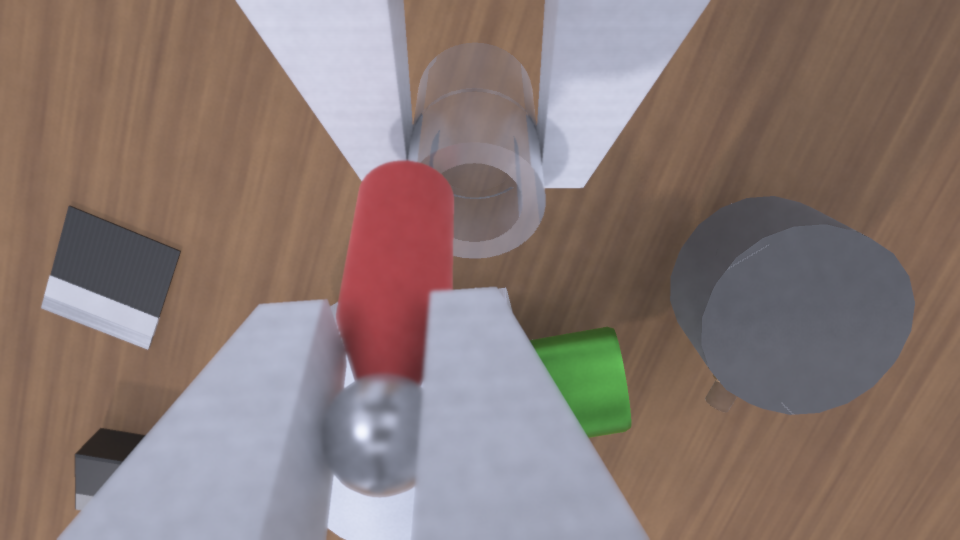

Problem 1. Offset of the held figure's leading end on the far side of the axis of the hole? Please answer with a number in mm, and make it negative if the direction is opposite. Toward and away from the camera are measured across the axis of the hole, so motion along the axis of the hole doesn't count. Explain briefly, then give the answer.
Leading end at (406, 197), hole at (474, 204)
Gap along the axis ≈ 0.4 mm
Pushed straight in, it lands at (406, 195)
Its miss has a component of 3.5 px towards the camera
Scale that way ≈ 6.25 px/mm
Offset = 3.5 / 6.25 = 0.6 mm
Answer: -0.6
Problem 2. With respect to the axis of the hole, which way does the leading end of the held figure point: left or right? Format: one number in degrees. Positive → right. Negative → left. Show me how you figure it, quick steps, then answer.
Leading end at (406, 197)
30 mm back along its center line: (387, 387)
If it were straight, that would be at (381, 379)
The difference has a component of 6.0 px right
At about 10.39 px/mm, that's 6.0 / 10.39 = 0.6 mm
Its rear end leans asin(0.6 / 30) = 1° that way, so its leading end points left
Answer: -1
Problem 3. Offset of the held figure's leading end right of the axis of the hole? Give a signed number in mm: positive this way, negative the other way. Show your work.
Leading end at (406, 197), hole at (474, 204)
Gap along the axis ≈ 0.4 mm
Pushed straight in, it lands at (406, 195)
Its miss has a component of 67.9 px left
Scale that way ≈ 7.69 px/mm
Offset = 67.9 / 7.69 = 8.8 mm
Answer: -8.8
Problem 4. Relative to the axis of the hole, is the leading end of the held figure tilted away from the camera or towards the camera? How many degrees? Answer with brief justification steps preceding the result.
Leading end at (406, 197)
30 mm back along its center line: (387, 387)
If it were straight, that would be at (381, 379)
The difference has a component of 8.1 px away from the camera
At about 6.55 px/mm, that's 8.1 / 6.55 = 1.2 mm
Its rear end leans asin(1.2 / 30) = 2° that way, so its leading end points towards the camera
Answer: towards, 2 degrees
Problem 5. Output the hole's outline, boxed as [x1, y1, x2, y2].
[425, 163, 522, 241]
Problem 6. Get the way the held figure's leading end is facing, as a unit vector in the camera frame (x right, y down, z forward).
[-0.02, -0.70, 0.72]
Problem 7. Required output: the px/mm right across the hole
7.6
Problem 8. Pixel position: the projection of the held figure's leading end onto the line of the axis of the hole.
(474, 206)
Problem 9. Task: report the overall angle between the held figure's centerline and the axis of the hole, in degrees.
3 degrees
